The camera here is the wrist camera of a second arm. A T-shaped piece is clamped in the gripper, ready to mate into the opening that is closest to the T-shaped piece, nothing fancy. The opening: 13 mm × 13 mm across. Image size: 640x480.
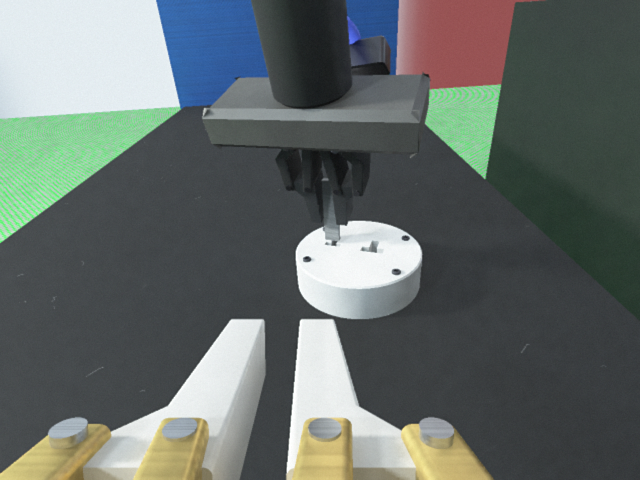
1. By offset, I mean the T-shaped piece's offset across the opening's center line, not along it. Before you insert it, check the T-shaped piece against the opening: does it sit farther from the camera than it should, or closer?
Farther
